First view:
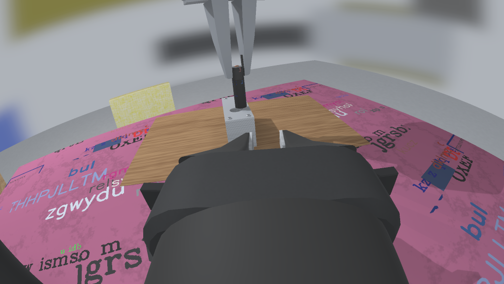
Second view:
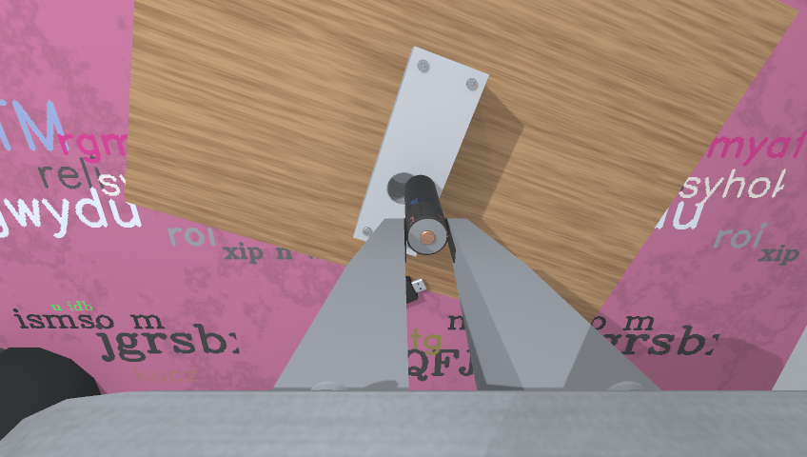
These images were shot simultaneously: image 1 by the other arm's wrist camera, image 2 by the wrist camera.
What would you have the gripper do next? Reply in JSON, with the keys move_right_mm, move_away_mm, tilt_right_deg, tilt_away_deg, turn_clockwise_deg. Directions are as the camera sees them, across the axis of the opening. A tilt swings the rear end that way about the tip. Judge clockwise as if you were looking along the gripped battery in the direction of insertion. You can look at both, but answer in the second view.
{"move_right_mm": -7.2, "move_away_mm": -0.3, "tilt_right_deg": 0, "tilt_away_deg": 0, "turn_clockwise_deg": 0}
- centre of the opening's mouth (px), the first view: (236, 109)
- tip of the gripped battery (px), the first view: (241, 106)
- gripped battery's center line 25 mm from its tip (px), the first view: (238, 87)
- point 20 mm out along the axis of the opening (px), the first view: (234, 94)
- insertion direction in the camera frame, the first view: [0.09, 0.87, 0.49]
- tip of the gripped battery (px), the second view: (420, 189)
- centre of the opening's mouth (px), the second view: (404, 189)
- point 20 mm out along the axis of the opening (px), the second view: (404, 204)
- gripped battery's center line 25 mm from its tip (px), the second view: (423, 209)
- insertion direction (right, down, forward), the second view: [0.00, -0.41, 0.91]
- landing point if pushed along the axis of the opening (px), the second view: (419, 188)
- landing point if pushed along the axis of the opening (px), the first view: (241, 108)

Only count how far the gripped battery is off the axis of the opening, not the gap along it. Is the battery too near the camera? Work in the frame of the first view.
No

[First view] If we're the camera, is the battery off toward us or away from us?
away from us

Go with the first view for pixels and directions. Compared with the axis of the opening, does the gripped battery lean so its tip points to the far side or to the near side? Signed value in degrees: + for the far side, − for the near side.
0
